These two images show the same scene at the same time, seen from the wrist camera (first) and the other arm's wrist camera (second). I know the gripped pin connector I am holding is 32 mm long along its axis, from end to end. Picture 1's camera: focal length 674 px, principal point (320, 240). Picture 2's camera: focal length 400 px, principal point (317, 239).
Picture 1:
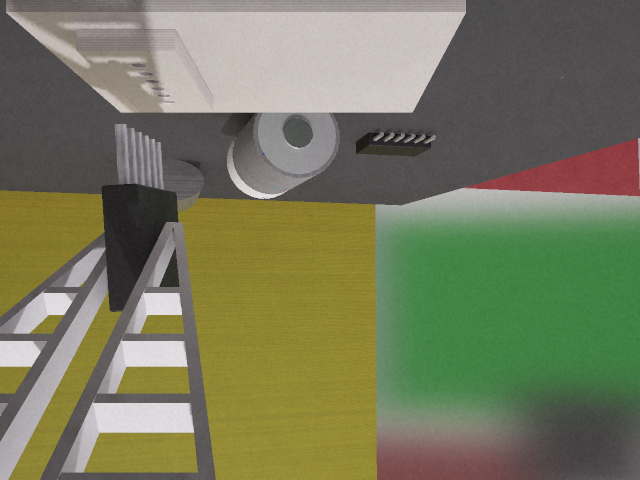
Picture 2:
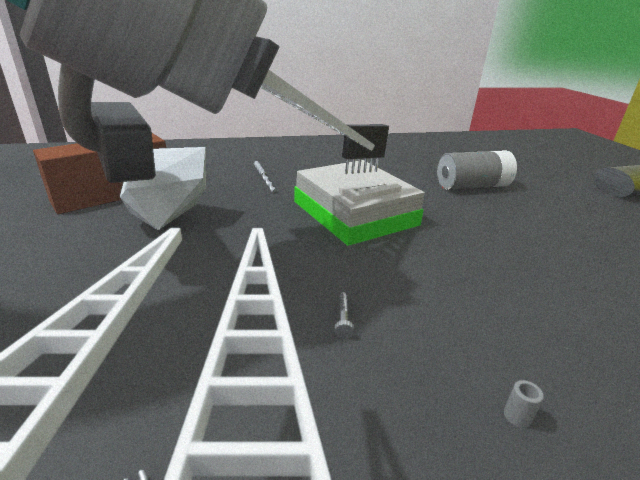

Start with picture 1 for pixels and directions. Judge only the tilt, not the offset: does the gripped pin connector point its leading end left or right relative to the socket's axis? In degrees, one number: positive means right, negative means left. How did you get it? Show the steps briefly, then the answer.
Leading end at (139, 134)
20 mm back along its center line: (146, 238)
If it were straight, that would be at (138, 238)
The difference has a component of 8.6 px right
At about 5.41 px/mm, that's 8.6 / 5.41 = 1.6 mm
Its tail end leans asin(1.6 / 20) = 5° that way, so its leading end points left
Final answer: -5
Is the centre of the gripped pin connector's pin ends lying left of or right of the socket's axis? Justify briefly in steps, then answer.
Leading end at (139, 134), socket at (155, 86)
Gap along the axis ≈ 12.4 mm
Pushed straight in, it lands at (141, 70)
Its miss has a component of 14.3 px left
Scale that way ≈ 5.16 px/mm
Offset = 14.3 / 5.16 = 2.8 mm
Final answer: Left
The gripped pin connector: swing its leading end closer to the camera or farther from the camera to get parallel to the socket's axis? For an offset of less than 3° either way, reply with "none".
Farther
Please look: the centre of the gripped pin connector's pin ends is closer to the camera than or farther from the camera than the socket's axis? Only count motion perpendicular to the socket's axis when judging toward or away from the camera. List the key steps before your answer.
Picture 1: leading end at (139, 134), socket at (155, 86)
Picture 2: leading end at (361, 172), socket at (370, 186)
Let g be the gap along the axis, d the offset away from picture 1's camera, and s the offset to the right in picture 1
s ≈ -2.8 mm
In picture 1 it looks 9.2 mm out along the axis: 0.96 g + 0.28 d = 9.2
In picture 2 it looks -7.6 mm across the axis (right is positive): 0.91 d - 0.42 s = -7.6
Solving: g = 12.4 mm, d = -9.6 mm
Final answer: Closer
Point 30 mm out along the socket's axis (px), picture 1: (152, 230)
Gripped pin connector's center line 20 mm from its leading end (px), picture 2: (365, 143)
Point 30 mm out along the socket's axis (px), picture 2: (375, 145)
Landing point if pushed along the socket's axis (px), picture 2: (359, 189)
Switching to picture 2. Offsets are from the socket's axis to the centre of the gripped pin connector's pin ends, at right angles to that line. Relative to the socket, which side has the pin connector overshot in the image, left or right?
Left
